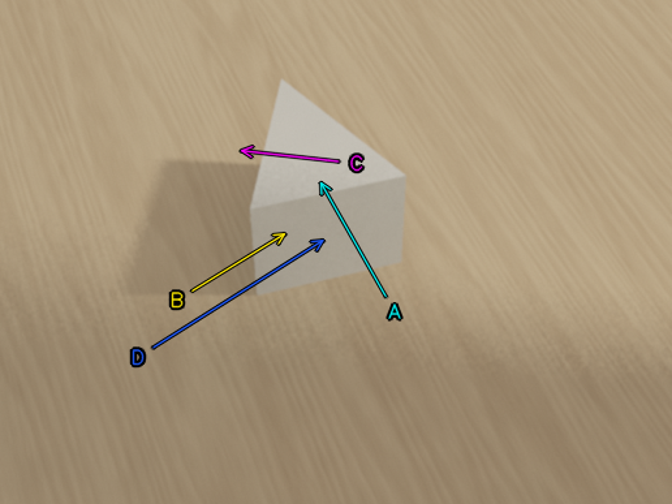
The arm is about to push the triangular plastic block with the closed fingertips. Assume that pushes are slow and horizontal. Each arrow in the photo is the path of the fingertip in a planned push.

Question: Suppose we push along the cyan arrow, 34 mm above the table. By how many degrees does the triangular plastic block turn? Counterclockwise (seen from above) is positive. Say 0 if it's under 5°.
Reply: 0

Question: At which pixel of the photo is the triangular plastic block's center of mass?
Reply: (313, 197)

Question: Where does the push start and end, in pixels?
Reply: From (385, 296) to (321, 182)
